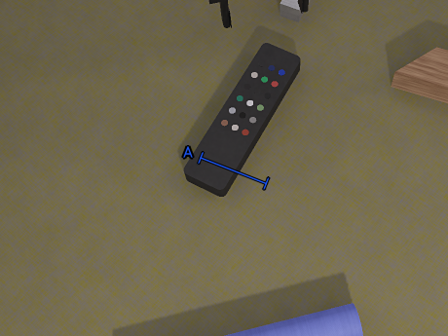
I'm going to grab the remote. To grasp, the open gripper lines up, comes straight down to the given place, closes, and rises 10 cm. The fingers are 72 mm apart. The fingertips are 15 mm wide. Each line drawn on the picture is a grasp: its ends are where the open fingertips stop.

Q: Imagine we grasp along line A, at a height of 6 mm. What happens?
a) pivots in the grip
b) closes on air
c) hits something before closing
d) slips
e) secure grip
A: c
